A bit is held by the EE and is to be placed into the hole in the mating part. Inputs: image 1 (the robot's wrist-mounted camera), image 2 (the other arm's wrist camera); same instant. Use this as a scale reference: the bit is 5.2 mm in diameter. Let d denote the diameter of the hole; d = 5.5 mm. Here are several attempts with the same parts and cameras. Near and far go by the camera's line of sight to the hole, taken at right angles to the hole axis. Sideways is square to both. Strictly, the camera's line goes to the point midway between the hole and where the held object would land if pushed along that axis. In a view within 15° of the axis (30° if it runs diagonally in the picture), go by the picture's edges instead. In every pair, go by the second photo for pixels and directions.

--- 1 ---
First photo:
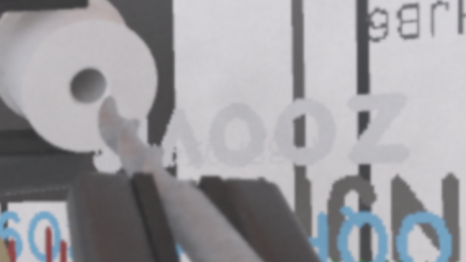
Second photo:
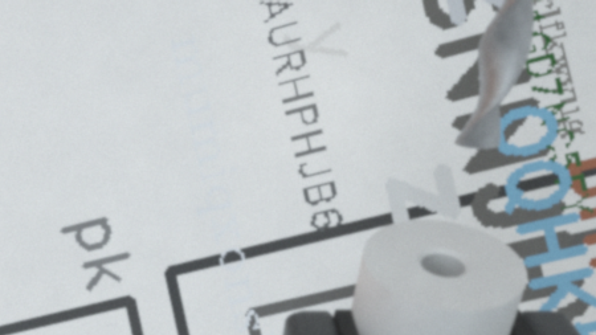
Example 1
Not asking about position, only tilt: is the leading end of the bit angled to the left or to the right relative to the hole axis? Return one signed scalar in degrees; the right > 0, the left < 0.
-1

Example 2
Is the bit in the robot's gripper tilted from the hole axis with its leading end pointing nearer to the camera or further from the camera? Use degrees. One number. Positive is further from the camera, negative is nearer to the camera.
3

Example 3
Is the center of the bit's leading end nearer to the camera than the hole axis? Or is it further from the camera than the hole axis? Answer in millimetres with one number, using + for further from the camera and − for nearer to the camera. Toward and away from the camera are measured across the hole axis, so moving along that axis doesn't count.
-1.7
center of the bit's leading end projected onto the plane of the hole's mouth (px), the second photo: (442, 269)

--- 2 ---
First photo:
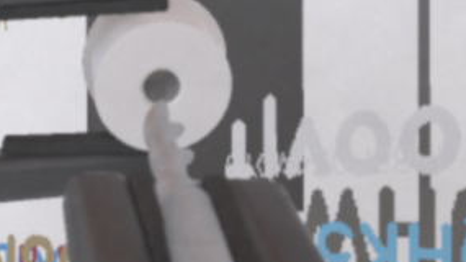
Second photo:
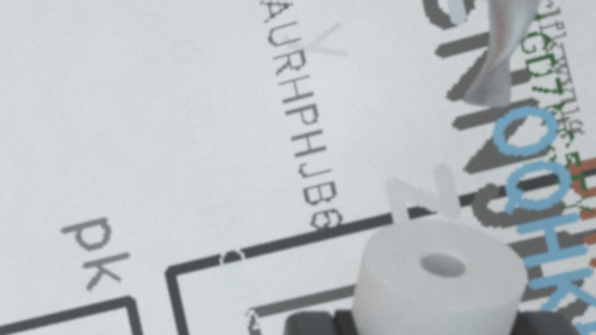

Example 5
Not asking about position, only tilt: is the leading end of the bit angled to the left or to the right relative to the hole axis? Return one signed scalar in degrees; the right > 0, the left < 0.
0

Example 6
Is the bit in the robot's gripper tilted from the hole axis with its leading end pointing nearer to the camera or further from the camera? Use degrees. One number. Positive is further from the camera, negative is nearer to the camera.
0

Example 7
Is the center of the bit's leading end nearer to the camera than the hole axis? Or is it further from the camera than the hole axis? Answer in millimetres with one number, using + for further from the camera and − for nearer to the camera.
-2.0
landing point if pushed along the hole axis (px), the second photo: (440, 271)

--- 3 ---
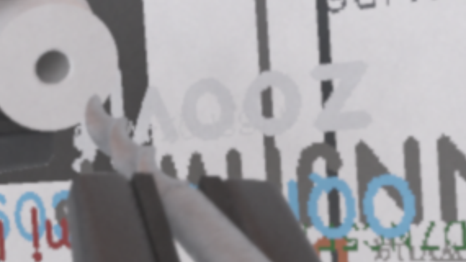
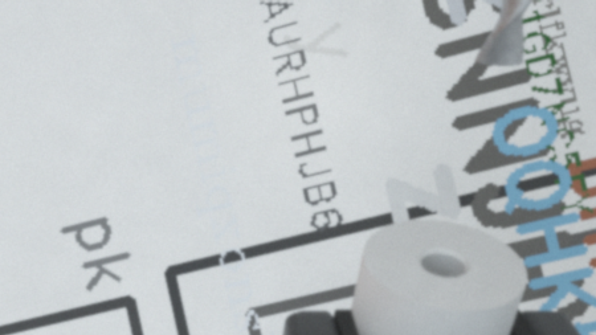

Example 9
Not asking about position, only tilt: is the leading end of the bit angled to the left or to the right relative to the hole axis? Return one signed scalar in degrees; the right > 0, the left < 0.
0

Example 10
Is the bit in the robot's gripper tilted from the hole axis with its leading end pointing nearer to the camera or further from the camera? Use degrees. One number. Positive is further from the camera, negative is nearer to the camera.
0

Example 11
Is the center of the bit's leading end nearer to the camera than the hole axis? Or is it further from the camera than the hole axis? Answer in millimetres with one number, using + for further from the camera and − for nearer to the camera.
0.0
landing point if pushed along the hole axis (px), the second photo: (443, 262)

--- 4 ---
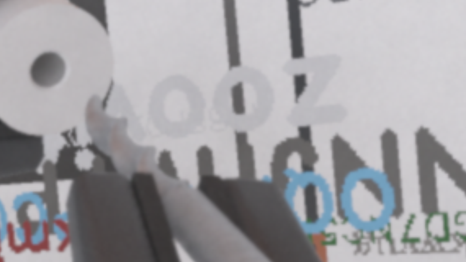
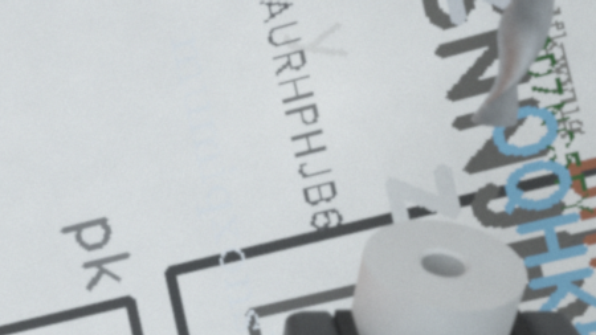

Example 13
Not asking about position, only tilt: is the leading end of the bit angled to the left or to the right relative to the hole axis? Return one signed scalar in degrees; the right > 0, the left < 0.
-2

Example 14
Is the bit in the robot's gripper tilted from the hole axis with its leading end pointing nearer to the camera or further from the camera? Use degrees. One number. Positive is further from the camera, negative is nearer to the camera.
6
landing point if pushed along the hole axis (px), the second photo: (453, 263)

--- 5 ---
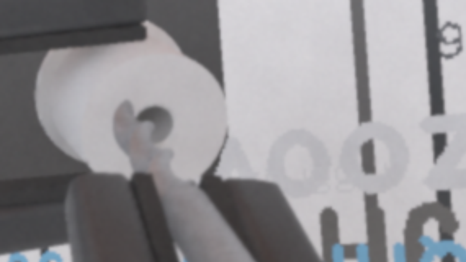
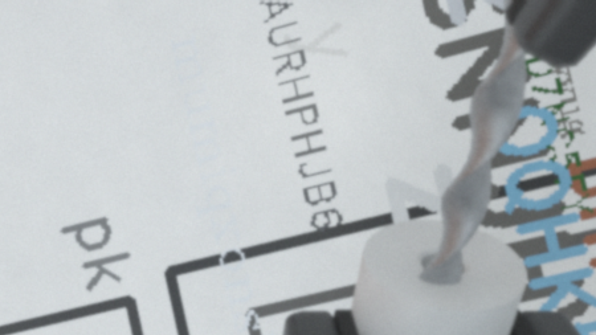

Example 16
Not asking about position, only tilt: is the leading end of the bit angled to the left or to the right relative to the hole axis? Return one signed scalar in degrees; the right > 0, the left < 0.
-2

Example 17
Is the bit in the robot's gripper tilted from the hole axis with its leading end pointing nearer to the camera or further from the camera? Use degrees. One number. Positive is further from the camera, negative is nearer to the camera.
7

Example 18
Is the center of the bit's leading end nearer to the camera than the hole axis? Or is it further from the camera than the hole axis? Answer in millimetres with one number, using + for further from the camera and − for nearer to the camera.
-4.5
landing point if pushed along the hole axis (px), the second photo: (438, 282)
